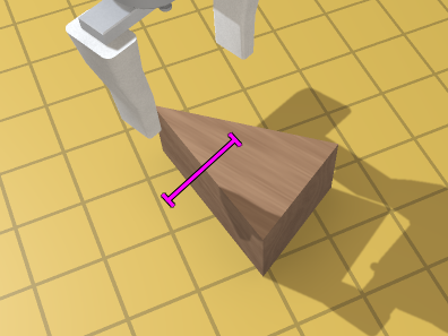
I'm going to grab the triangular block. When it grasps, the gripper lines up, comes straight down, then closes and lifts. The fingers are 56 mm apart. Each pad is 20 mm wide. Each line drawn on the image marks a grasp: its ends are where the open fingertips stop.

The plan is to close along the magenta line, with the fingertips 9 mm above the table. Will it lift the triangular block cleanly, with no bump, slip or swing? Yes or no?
Yes
